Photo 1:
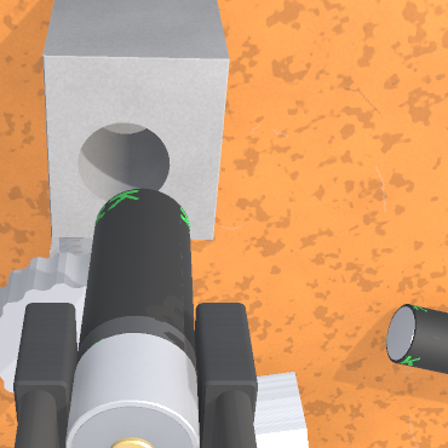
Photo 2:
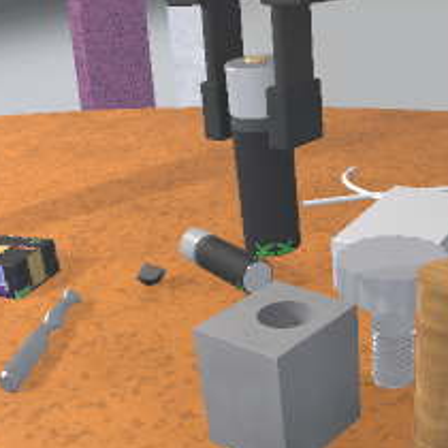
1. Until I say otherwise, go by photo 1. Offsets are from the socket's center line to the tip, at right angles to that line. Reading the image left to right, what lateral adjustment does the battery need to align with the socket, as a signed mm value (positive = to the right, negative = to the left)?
-4.3 mm

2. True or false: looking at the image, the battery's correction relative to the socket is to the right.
False

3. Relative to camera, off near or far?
Far

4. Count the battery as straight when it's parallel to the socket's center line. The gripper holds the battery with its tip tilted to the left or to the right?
The tip is tilted to the right.

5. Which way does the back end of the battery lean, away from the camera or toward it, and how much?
Toward the camera, 3.5 degrees.

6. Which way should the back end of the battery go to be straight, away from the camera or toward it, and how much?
Away from the camera, 3.5 degrees.

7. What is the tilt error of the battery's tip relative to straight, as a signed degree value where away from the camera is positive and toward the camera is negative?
+3.5°
